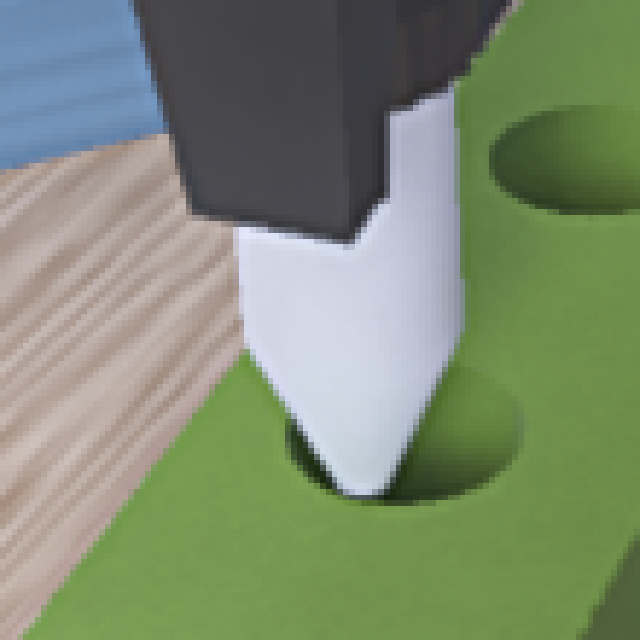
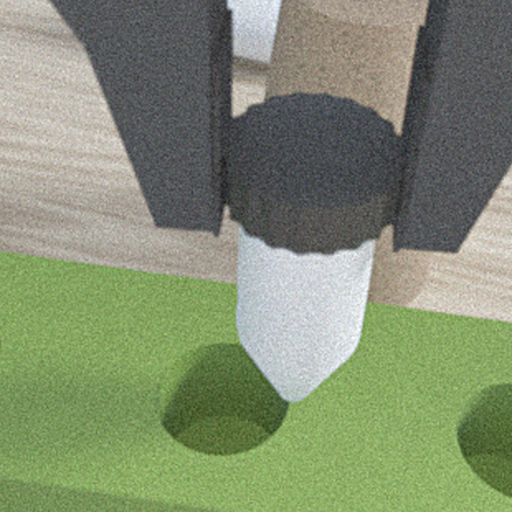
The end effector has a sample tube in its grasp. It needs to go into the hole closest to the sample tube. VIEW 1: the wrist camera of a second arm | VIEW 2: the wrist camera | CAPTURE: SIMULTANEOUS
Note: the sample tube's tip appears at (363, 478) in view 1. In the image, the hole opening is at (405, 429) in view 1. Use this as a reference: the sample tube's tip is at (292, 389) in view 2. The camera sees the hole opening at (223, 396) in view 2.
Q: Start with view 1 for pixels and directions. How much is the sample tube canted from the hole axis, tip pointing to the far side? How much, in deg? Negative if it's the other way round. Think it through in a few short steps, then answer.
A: Tip at (363, 478)
20 mm back along its center line: (349, 263)
If it were straight, that would be at (349, 263)
The difference has a component of 0.0 px to the far side
At about 7.68 px/mm, that's 0.0 / 7.68 = 0.0 mm
Its back end leans asin(0.0 / 20) = 0° that way
So: 0
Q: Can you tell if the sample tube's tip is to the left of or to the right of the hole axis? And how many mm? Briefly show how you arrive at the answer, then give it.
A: Tip at (363, 478), hole at (405, 429)
Gap along the axis ≈ 2.7 mm
Pushed straight in, it lands at (365, 505)
Its miss has a component of 44.4 px left
Scale that way ≈ 12.69 px/mm
Offset = 44.4 / 12.69 = 3.5 mm
So: 3.5 mm left
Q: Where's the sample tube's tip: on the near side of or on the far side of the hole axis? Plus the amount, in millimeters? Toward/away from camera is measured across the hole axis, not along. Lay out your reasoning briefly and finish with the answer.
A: View 1: tip at (363, 478), hole at (405, 429)
View 2: tip at (292, 389), hole at (223, 396)
Let g be the gap along the axis, d the offset away from view 1's camera, and s the offset to the right in view 1
s ≈ -3.5 mm
In view 1 it looks -3.5 mm out along the axis: 0.79 g + 0.61 d + 0.01 s = -3.5
In view 2 it looks 9.9 mm across the axis (right is positive): -0.97 d - 0.25 s = 9.9
Solving: g = 2.8 mm, d = -9.3 mm
So: 9.3 mm to the near side
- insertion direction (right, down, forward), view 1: [0.03, 0.76, 0.65]
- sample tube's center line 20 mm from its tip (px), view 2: (301, 297)
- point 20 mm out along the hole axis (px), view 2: (223, 305)
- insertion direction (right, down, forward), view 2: [-0.06, 0.74, 0.67]
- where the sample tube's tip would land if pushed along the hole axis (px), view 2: (291, 400)
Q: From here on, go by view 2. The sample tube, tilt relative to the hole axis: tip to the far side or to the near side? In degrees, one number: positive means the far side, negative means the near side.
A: 0
